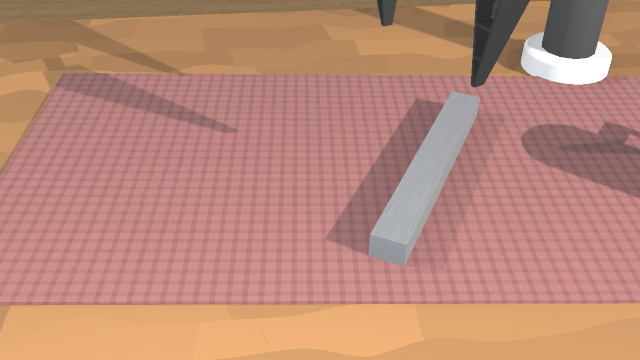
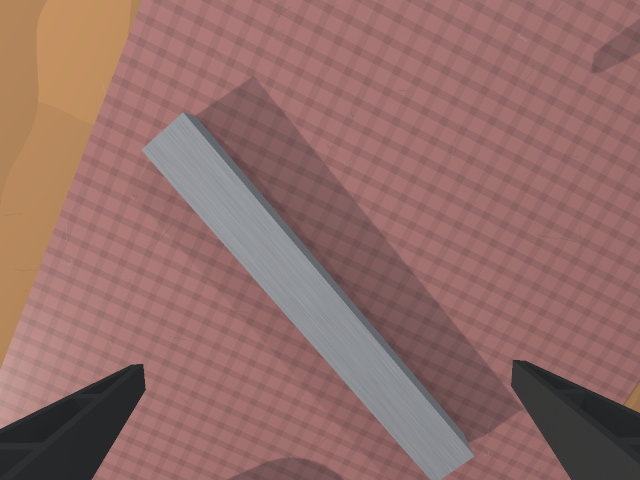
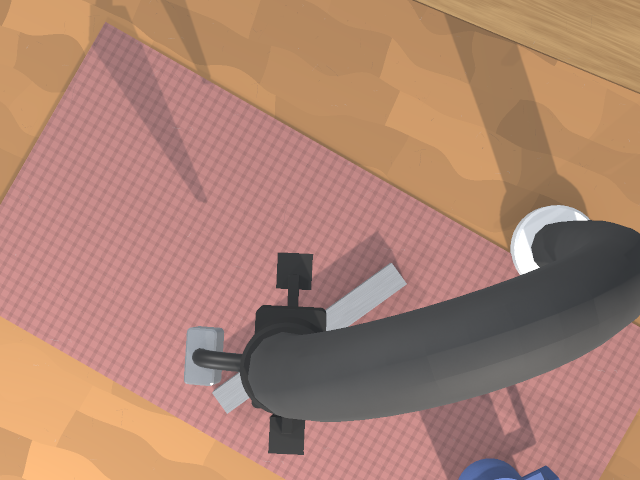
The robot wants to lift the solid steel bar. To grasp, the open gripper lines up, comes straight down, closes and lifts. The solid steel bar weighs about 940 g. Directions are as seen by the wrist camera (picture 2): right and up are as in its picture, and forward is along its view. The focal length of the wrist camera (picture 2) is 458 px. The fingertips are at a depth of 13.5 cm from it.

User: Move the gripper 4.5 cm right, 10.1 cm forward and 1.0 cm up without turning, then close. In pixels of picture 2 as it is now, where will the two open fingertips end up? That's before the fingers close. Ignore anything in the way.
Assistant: (307, 300) and (517, 297)

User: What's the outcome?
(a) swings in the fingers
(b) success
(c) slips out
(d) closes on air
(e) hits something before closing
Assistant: e

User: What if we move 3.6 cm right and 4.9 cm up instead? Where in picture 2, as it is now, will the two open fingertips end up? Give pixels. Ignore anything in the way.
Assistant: (265, 210) and (634, 205)

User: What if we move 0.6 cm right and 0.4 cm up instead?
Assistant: (166, 364) and (533, 360)

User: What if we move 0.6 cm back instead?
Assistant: (135, 383) and (521, 379)

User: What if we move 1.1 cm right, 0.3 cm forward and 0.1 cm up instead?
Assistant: (183, 370) and (543, 366)

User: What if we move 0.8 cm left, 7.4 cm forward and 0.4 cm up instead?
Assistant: (189, 318) and (426, 315)

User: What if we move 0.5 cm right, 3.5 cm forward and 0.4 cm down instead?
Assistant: (193, 360) and (485, 357)

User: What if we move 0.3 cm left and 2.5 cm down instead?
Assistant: (133, 461) and (500, 458)

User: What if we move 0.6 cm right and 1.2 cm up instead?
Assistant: (165, 337) and (533, 332)
